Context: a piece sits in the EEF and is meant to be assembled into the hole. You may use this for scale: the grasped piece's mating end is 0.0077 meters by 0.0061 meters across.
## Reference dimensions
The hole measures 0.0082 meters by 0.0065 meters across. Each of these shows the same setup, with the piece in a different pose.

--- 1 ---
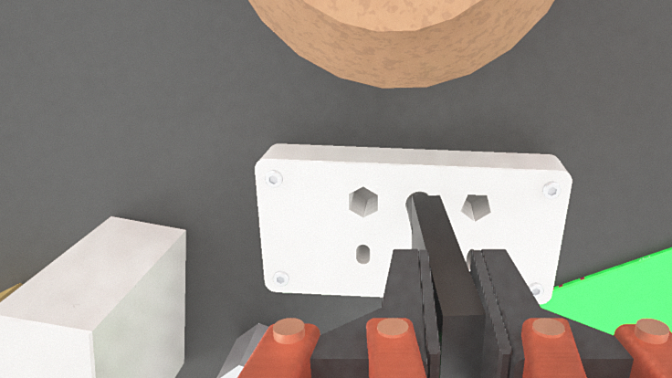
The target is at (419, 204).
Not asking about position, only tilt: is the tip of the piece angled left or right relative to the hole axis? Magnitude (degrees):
Left, 6°
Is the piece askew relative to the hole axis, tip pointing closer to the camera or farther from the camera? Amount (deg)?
0°

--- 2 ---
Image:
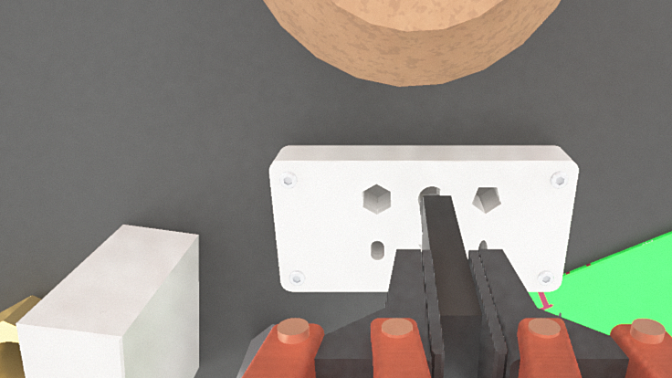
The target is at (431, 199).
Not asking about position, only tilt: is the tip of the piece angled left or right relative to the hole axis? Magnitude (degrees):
0°
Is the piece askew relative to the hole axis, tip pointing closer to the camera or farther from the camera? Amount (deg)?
0°

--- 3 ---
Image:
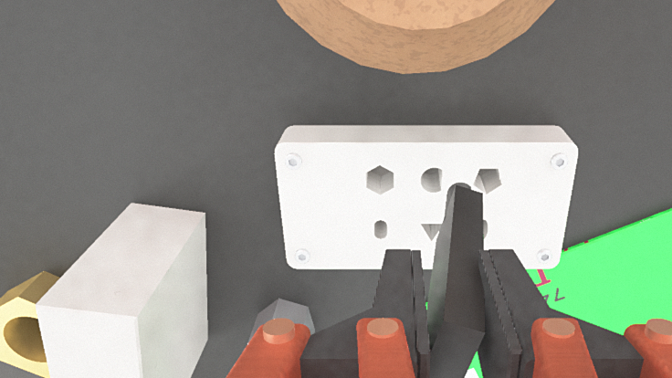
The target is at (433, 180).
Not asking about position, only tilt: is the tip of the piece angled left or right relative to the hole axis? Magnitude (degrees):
Right, 7°
